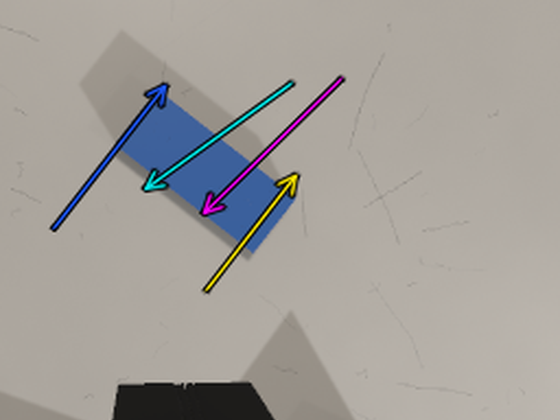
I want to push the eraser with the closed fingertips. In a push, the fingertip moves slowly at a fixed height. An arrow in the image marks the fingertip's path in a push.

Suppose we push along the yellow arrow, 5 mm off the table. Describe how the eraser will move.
It slides, and turns counterclockwise by about 60° (seen from above).
